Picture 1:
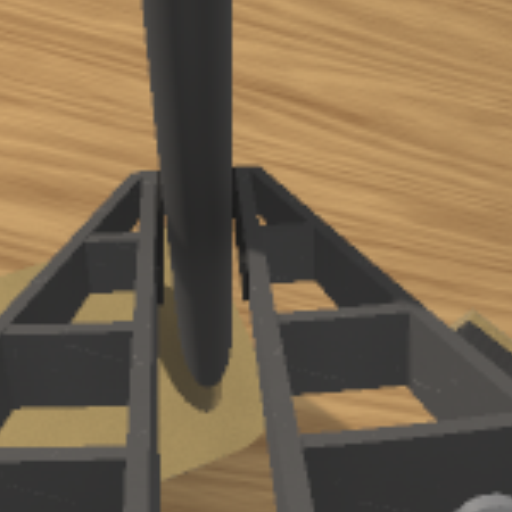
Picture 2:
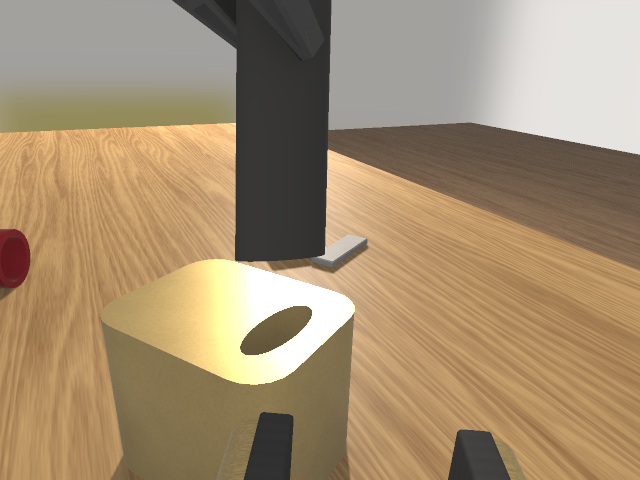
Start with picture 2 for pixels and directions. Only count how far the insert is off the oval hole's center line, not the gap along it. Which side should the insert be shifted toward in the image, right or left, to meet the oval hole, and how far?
Left, 1.2 mm

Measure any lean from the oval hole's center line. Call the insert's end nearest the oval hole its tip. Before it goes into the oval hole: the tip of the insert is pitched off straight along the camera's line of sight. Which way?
Toward the lens
